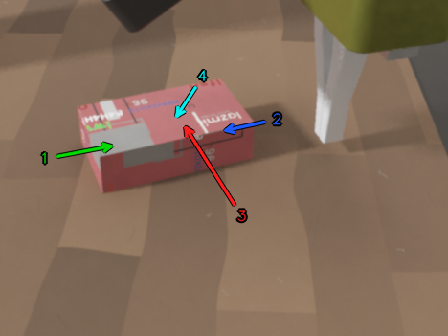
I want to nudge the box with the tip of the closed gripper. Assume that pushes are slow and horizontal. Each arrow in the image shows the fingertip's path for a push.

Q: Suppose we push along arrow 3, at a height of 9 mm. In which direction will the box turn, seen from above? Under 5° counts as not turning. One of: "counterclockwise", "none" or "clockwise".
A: counterclockwise
